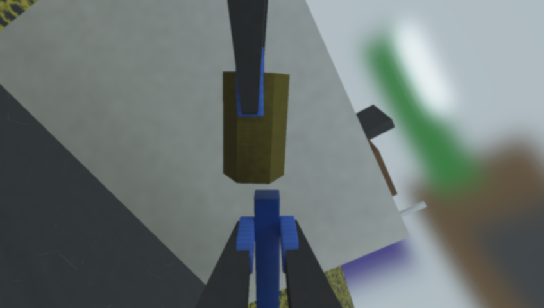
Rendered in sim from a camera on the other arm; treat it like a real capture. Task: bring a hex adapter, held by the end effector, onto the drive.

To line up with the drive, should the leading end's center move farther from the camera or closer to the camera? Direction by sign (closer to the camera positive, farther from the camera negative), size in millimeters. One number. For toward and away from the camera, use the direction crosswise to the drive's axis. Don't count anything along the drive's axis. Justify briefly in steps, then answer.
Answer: Leading end at (253, 174), drive at (266, 194)
Gap along the axis ≈ 7.4 mm
Pushed straight on, it lands at (254, 193)
Its miss has a component of 0.8 px farther from the camera
Scale that way ≈ 0.99 px/mm
Offset = 0.8 / 0.99 = 0.8 mm
So: 0.8

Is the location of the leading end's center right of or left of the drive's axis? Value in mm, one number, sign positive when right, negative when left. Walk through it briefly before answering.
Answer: Leading end at (253, 174), drive at (266, 194)
Gap along the axis ≈ 7.4 mm
Pushed straight on, it lands at (254, 193)
Its miss has a component of 12.8 px left
Scale that way ≈ 2.64 px/mm
Offset = 12.8 / 2.64 = 4.8 mm
So: -4.8

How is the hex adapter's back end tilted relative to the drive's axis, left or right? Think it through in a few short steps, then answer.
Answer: Leading end at (253, 174)
20 mm back along its center line: (255, 121)
If it were straight, that would be at (252, 121)
The difference has a component of 2.6 px right
At about 2.82 px/mm, that's 2.6 / 2.82 = 0.9 mm
Its back end leans asin(0.9 / 20) = 3° that way, so its leading end points left
So: right
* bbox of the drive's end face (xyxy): [253, 189, 279, 199]
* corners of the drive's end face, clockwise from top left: (254, 189), (279, 189), (279, 198), (253, 199)
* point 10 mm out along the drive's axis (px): (266, 168)
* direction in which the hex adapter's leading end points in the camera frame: [-0.04, 0.96, 0.27]
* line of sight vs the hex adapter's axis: 72°
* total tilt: 3°
